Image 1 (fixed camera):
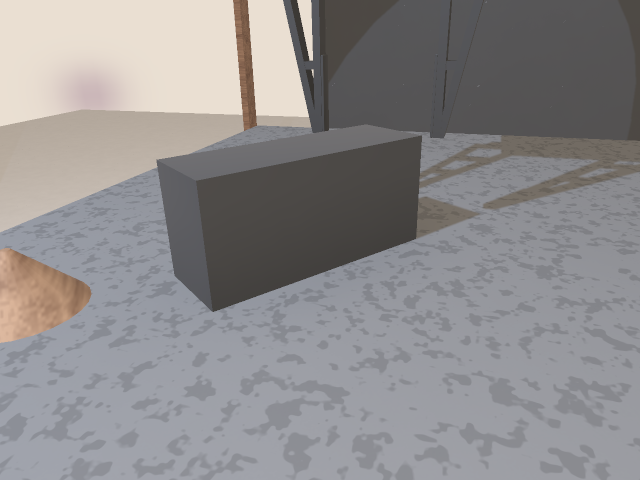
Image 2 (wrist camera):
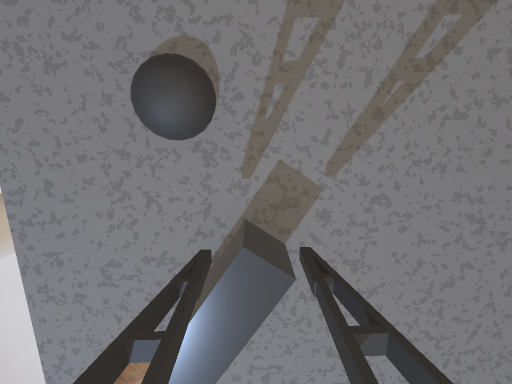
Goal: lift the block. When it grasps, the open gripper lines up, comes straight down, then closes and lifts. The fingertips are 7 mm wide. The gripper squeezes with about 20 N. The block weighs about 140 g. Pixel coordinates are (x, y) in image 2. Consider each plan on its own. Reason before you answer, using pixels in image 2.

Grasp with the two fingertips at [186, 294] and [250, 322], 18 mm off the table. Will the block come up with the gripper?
Way in: clear.
The fingers overlap it by 27 mm from their tips.
Width at the pads: 34 mm
Once gripped, the pads press on it about 5° from head-on.
Weight: about 140 g
Center of mass: [225, 303], 8 mm horizontally from the middle of where it's gripped
The pads can hold that.
Answer: Yes

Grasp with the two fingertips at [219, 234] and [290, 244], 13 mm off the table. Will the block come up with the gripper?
Way in: clear.
The fingers overlap it by 32 mm from their tips.
They meet a corner or a slope.
That's too steep for friction to hold.
Answer: No

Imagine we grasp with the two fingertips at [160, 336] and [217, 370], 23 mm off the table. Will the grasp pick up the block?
Way in: clear.
The fingers overlap it by 23 mm from their tips.
Width at the pads: 33 mm
Once gripped, the pads press on it head-on.
Weight: about 140 g
Center of mass: [225, 303], 47 mm horizontally from the middle of where it's gripped
The pads can hold that.
Answer: Yes.
